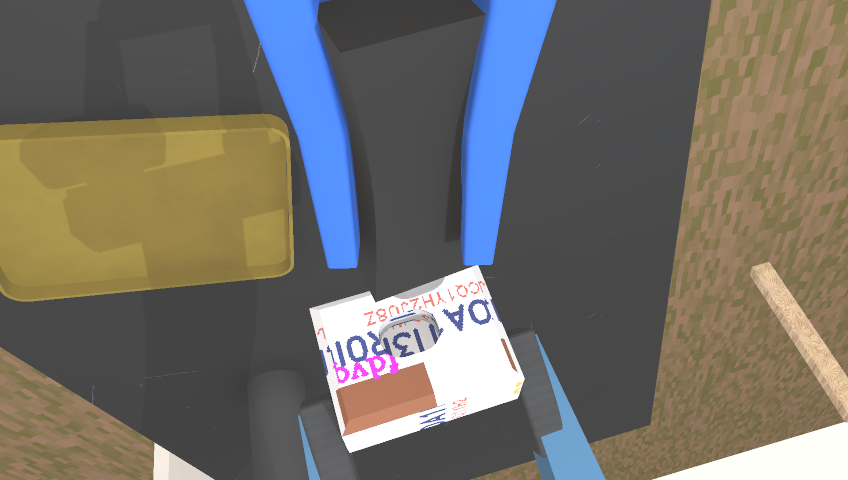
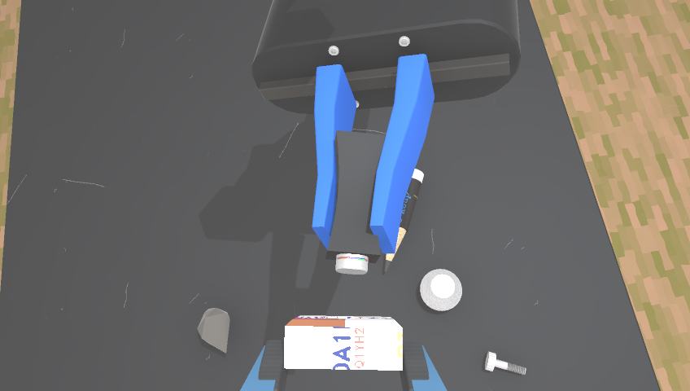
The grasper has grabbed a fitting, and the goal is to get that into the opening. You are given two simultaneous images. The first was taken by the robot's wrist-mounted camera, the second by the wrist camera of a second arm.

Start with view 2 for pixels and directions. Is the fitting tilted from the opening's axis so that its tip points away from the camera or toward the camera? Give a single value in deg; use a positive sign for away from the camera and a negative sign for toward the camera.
-11
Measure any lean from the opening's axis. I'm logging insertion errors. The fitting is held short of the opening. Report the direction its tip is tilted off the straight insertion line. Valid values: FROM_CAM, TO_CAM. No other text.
TO_CAM
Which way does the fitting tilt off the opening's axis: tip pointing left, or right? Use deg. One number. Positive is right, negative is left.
-3
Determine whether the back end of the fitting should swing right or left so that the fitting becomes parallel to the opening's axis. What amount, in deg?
3° left
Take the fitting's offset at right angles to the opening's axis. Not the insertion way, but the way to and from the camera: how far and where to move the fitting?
3.7 mm closer to the camera
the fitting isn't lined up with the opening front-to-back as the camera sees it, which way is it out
back, away from the camera
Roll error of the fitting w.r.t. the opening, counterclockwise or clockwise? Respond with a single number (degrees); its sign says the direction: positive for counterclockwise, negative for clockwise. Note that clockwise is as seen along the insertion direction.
7
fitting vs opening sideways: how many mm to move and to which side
2.8 mm, left
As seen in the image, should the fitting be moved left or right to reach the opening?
Left
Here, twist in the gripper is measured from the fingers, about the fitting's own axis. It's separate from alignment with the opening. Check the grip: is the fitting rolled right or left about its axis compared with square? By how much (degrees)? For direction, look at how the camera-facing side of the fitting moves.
23° right
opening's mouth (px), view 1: (409, 332)
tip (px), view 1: (413, 278)
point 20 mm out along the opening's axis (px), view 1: (405, 291)
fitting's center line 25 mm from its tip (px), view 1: (407, 186)
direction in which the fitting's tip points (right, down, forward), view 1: [0.03, 0.67, 0.74]
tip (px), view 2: (351, 271)
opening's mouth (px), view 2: (343, 317)
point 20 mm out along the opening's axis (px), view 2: (344, 263)
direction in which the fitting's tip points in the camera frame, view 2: [-0.06, 0.93, -0.37]
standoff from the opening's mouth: 17.2 mm
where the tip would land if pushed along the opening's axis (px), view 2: (350, 317)
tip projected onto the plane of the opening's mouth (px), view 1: (415, 314)
